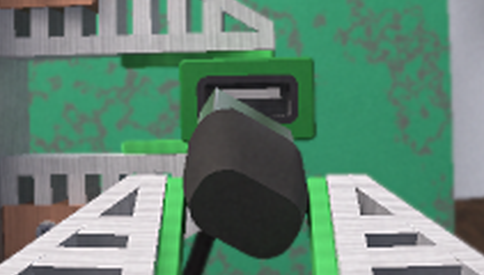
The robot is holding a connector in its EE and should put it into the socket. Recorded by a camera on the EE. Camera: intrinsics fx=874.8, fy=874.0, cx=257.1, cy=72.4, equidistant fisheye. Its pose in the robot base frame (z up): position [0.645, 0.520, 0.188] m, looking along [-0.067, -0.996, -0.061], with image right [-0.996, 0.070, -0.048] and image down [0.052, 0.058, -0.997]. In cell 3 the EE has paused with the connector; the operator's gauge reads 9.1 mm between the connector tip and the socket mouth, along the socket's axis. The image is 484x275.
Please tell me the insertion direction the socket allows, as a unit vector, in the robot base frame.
[-0.06, -0.99, -0.11]
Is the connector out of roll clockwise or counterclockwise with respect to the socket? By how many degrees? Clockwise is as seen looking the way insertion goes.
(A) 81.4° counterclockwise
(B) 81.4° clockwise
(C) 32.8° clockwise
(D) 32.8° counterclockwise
C
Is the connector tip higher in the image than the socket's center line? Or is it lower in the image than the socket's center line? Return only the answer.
lower
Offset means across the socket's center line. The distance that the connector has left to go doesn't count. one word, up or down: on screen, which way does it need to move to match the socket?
up
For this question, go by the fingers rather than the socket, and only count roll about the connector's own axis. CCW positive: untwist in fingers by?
+31.4°
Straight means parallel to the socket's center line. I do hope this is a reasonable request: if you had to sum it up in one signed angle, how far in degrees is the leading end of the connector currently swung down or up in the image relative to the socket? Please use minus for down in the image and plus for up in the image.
+18.8°
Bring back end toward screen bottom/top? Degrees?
Toward screen top, 18.8°
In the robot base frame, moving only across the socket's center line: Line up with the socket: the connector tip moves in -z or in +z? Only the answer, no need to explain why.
+z
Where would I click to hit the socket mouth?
(247, 100)
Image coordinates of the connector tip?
(245, 122)
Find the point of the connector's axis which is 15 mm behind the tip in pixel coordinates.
(245, 164)
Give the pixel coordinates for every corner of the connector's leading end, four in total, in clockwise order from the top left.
(215, 86), (292, 130), (274, 157), (198, 114)
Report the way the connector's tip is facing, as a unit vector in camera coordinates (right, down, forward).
[-0.01, -0.28, 0.96]
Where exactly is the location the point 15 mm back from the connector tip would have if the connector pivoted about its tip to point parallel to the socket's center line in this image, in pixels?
(244, 123)
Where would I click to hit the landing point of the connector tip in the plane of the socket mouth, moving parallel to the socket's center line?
(246, 121)
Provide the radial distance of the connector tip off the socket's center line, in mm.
3.2
